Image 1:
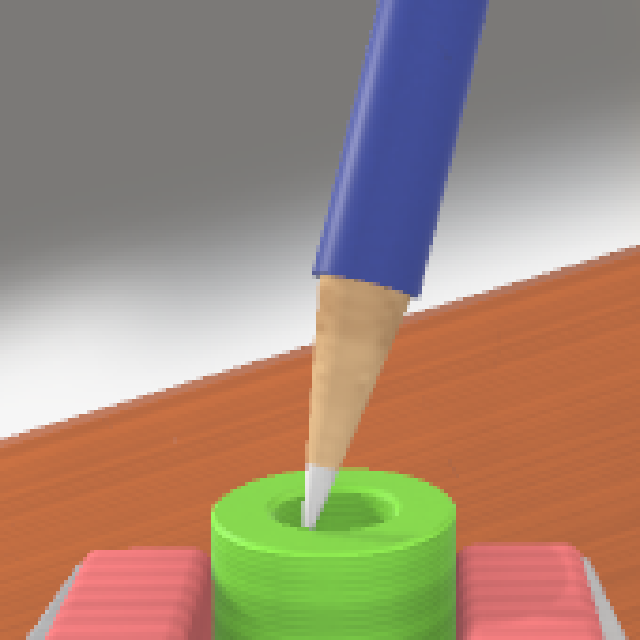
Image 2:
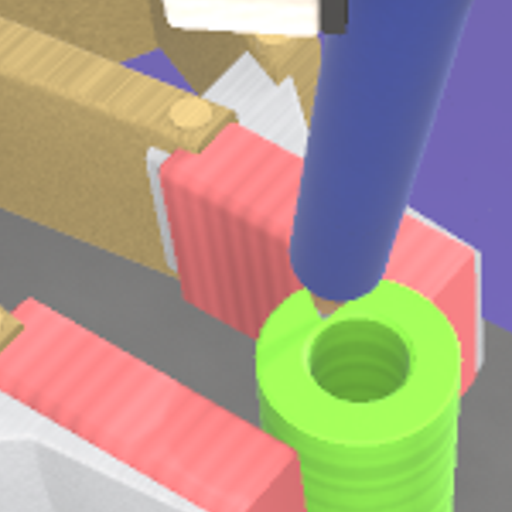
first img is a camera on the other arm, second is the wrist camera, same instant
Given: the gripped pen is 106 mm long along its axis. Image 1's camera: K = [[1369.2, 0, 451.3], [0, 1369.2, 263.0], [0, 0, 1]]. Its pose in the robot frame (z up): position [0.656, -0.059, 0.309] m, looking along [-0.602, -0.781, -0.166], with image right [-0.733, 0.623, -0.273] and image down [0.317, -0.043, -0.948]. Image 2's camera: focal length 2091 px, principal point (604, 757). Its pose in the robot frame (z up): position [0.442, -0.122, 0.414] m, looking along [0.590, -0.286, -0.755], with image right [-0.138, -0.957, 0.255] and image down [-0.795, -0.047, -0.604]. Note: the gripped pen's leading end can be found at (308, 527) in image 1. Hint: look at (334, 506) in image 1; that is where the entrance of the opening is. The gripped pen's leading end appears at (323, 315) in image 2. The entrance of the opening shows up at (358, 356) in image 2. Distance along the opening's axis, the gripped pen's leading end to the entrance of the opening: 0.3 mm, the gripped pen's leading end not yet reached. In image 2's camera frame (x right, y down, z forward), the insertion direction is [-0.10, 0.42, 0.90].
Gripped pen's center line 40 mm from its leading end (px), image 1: (422, 52)
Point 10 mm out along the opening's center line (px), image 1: (332, 391)
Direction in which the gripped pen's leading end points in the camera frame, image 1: [-0.23, 0.97, -0.12]
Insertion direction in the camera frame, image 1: [-0.01, 0.98, 0.17]
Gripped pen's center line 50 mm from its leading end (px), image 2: (368, 131)
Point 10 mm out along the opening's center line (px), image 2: (358, 294)
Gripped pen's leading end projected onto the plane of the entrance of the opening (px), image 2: (323, 317)
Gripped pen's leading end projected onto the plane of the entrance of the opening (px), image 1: (308, 530)
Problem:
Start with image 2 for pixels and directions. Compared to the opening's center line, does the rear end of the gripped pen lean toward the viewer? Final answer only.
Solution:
Yes
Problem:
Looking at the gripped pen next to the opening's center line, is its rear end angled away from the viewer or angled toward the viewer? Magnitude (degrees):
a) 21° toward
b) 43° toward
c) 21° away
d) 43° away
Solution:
a
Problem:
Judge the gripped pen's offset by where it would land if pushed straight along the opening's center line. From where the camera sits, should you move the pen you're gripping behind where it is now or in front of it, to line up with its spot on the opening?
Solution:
In front
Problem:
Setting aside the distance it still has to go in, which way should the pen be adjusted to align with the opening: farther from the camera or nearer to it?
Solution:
Nearer
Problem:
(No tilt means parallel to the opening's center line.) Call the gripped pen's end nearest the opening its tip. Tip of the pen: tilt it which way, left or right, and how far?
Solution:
5° to the right
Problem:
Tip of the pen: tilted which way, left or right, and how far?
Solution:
5° to the left
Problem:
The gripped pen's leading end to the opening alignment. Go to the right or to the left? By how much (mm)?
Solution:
Right, 3.4 mm
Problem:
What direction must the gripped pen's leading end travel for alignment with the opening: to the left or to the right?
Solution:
Right
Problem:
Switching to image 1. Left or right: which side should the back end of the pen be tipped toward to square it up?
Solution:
Left
